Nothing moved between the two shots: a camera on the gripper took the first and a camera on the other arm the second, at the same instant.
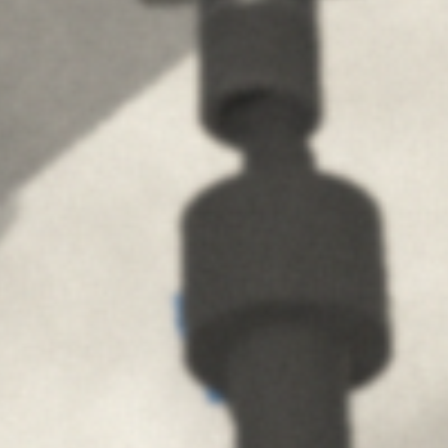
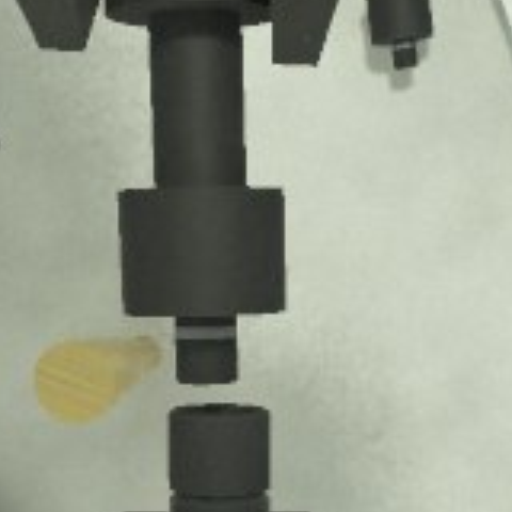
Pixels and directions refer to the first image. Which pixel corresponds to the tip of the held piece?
(278, 154)

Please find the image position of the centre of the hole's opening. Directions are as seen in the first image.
(260, 120)

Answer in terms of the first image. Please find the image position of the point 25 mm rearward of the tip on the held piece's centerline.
(292, 425)

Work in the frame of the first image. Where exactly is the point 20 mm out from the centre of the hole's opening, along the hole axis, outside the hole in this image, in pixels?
(264, 331)

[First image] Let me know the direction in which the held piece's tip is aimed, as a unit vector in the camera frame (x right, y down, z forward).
[-0.09, -0.90, 0.43]

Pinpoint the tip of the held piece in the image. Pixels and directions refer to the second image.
(207, 381)

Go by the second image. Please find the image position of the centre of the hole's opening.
(219, 409)

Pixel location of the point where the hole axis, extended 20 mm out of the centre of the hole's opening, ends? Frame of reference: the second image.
(217, 206)

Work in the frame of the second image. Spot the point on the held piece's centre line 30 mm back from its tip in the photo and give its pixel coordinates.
(196, 72)

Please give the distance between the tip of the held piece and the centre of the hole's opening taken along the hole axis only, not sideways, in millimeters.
2.7 mm

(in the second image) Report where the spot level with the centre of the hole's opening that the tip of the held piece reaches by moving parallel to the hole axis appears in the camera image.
(208, 408)

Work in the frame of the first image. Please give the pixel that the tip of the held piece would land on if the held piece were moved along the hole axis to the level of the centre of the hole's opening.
(277, 128)

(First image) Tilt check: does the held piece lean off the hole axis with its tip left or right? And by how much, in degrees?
left, 1 deg

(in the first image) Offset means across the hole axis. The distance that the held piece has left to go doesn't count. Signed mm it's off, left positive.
-1.4 mm

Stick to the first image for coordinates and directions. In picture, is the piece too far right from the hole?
Yes

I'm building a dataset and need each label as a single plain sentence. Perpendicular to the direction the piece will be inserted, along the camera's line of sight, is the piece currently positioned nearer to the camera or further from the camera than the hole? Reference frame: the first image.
It is positioned further from the camera.

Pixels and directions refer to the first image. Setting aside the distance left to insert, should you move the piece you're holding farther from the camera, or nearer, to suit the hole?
Nearer
